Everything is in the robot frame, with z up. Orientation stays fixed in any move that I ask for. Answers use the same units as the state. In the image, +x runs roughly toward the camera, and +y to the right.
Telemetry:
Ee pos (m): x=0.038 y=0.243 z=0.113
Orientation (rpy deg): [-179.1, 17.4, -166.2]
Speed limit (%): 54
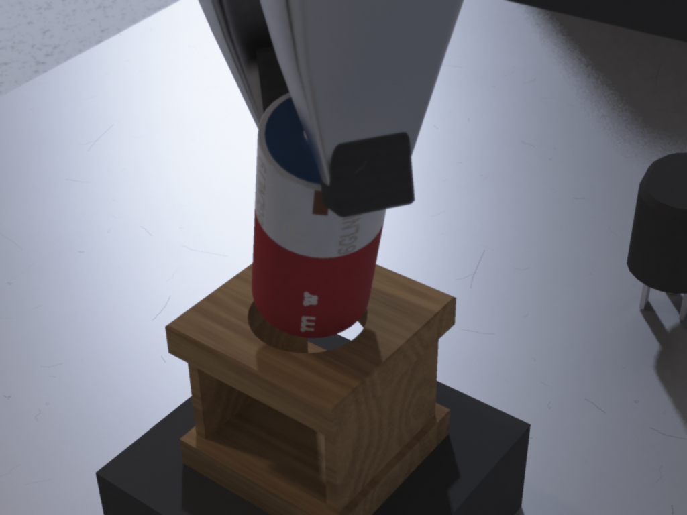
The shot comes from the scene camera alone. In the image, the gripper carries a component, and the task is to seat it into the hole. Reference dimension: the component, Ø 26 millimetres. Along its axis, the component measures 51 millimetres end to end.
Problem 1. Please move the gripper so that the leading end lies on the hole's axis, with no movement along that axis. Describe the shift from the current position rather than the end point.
x=0.002 y=-0.001 z=0.000
